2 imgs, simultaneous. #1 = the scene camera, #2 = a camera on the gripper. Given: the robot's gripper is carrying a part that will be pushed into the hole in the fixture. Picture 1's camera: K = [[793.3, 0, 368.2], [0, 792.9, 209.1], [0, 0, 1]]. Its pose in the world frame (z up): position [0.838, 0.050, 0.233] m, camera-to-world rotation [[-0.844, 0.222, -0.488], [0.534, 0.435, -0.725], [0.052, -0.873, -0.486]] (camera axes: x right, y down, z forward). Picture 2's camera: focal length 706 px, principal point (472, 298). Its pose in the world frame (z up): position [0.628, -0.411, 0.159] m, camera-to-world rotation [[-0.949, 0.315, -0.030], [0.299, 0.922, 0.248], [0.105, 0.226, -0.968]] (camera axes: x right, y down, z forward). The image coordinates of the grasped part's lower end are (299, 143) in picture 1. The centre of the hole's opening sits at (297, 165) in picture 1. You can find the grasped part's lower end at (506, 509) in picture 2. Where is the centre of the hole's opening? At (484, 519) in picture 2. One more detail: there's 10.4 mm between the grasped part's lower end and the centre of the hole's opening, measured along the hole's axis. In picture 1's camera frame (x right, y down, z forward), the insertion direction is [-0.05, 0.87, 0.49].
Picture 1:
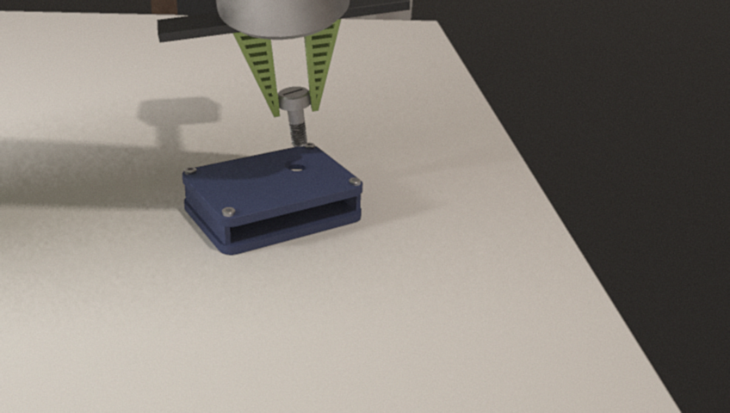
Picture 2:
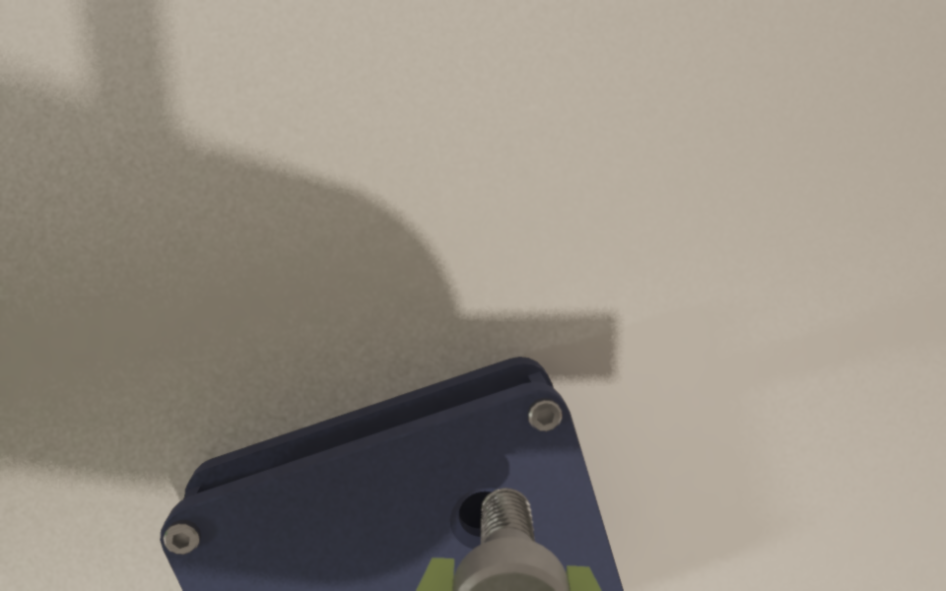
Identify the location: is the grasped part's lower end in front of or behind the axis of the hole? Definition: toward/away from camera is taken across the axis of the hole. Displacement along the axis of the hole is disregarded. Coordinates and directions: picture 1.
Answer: Behind
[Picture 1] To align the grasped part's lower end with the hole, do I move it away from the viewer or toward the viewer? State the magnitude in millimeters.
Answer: Toward, 8.4 mm
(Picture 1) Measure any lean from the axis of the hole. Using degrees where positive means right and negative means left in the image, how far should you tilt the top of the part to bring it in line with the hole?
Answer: 7°
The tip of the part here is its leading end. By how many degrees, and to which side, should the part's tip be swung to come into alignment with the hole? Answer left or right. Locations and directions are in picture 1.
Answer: 7 degrees, left
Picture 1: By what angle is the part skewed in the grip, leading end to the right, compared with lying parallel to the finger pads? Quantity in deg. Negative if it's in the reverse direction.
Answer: 0
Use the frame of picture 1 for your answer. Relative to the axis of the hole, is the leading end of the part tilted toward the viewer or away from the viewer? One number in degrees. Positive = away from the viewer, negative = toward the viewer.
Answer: 1
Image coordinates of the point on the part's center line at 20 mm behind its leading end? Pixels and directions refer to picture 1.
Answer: (295, 113)
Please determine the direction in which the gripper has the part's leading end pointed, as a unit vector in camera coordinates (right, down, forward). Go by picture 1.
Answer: [0.07, 0.86, 0.51]
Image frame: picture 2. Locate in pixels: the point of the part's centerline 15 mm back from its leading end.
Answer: (508, 552)
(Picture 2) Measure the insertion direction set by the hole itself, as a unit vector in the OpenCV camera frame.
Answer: [-0.11, -0.23, 0.97]
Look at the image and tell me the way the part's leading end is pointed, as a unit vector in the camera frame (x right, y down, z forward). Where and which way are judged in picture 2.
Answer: [0.02, -0.22, 0.97]
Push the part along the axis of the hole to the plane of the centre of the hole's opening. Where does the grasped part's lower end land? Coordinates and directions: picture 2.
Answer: (498, 484)
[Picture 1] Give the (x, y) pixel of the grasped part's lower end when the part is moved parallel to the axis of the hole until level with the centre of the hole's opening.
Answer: (299, 159)
